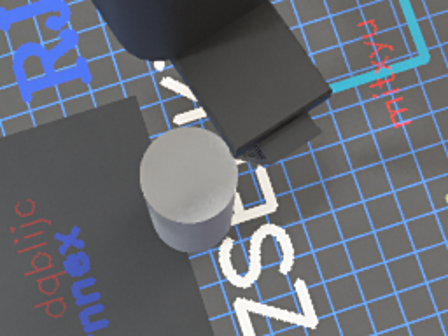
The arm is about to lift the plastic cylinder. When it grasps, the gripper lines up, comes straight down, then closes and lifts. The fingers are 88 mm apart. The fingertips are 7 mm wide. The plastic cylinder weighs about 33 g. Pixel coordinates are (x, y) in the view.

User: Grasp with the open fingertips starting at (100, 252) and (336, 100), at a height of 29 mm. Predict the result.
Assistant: It's held firmly, and lifts cleanly.
